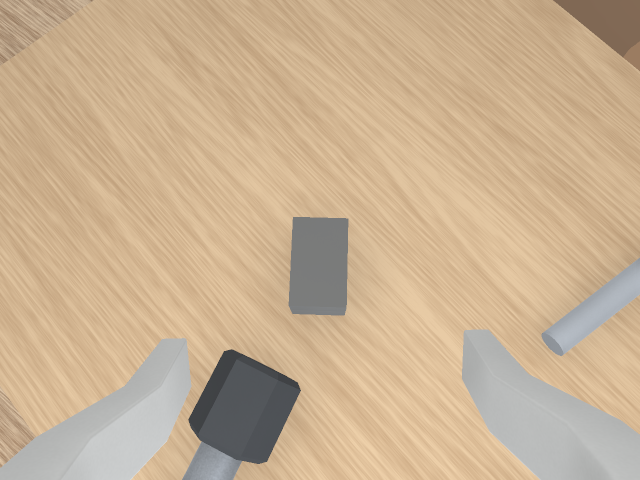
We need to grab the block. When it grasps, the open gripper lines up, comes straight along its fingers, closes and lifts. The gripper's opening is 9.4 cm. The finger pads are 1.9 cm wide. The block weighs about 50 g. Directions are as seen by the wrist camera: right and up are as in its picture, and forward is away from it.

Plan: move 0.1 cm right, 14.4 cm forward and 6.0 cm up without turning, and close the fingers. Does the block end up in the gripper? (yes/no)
yes
